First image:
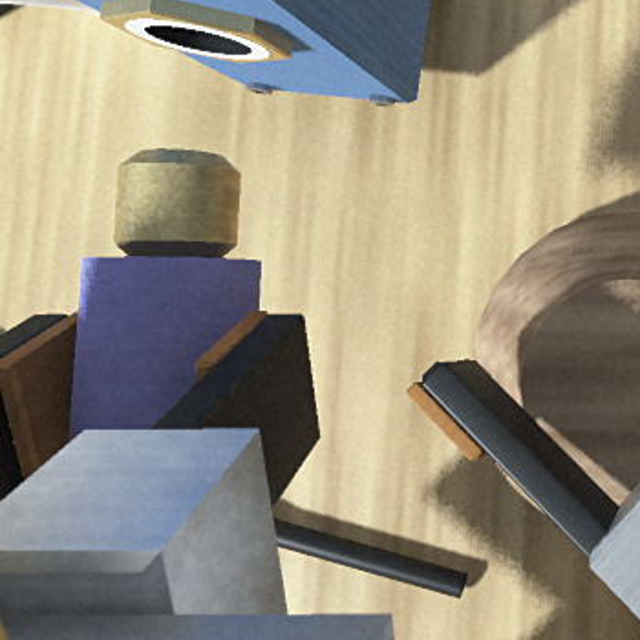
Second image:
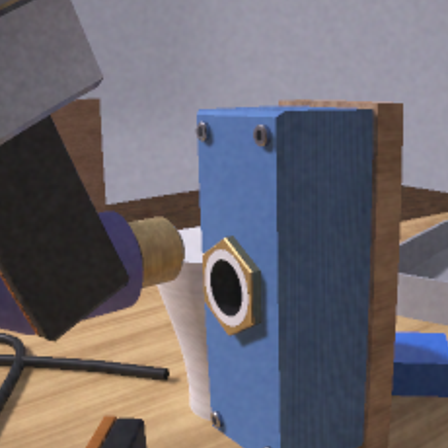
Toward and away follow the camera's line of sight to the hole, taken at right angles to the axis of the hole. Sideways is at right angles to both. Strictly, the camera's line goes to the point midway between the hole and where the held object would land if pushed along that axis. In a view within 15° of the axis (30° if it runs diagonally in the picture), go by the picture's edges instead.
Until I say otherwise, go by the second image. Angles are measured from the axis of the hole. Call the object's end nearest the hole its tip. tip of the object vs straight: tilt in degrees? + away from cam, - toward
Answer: +6°
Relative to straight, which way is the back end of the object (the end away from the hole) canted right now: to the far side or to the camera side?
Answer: Camera side
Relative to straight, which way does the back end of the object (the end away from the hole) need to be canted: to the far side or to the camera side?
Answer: Far side
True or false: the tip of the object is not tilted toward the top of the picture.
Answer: False
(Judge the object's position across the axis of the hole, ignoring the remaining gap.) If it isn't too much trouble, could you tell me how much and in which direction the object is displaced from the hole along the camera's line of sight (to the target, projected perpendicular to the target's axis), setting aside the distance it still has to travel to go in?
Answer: 13.6 mm toward the camera
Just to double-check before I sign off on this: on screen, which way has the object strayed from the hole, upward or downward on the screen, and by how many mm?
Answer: Upward, 12.0 mm
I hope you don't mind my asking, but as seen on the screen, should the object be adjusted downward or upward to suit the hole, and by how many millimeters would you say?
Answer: Downward, 12.0 mm
